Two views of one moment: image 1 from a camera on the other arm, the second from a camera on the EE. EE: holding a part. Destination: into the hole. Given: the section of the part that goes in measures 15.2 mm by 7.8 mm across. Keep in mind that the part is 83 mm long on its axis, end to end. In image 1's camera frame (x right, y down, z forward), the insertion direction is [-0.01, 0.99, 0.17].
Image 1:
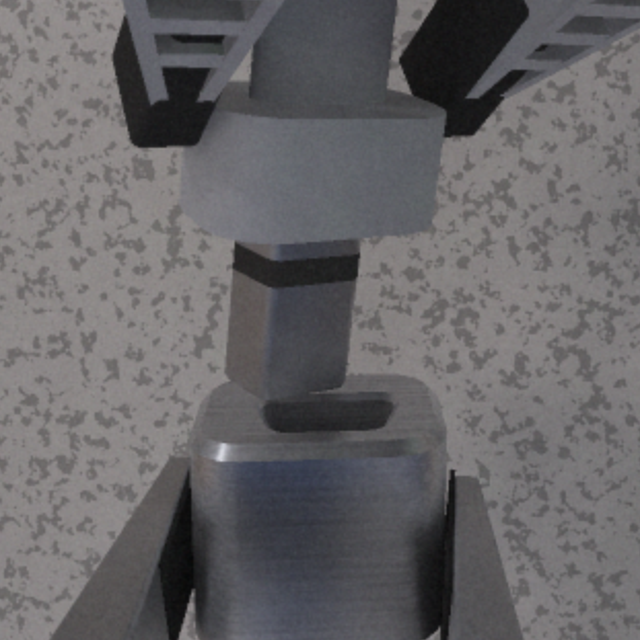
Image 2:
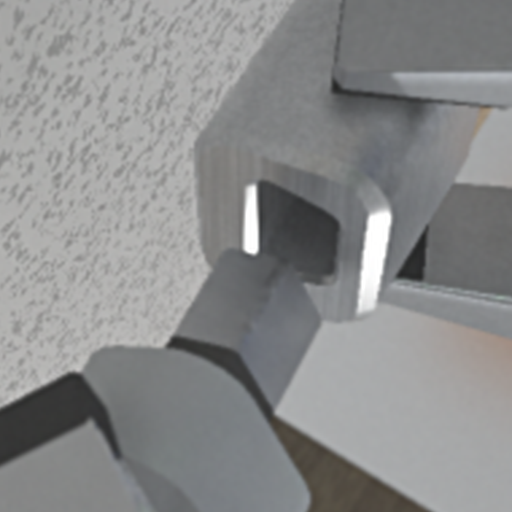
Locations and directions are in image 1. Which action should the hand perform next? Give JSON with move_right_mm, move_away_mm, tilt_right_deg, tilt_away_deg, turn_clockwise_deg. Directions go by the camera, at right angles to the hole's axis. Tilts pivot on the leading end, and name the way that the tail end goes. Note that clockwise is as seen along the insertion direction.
{"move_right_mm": 4.5, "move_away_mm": 0.4, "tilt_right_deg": -6, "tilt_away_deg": 5, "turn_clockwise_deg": 27}

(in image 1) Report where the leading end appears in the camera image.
[291, 380]

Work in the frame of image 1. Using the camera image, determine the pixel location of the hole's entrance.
[328, 411]

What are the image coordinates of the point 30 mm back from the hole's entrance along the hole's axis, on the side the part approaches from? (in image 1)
[327, 177]

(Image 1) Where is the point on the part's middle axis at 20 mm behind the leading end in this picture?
[306, 227]

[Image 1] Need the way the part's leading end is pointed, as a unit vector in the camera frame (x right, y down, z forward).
[-0.12, 0.96, 0.24]

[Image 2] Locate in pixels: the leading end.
[277, 290]

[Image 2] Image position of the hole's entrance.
[292, 239]

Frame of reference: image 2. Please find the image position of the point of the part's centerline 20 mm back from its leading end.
[204, 419]

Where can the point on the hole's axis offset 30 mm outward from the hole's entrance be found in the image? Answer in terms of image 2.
[160, 441]

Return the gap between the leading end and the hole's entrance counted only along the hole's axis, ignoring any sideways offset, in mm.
4.5

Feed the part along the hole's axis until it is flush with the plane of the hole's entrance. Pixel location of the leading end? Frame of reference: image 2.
[295, 262]

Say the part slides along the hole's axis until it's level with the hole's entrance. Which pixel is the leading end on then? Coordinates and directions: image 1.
[292, 414]
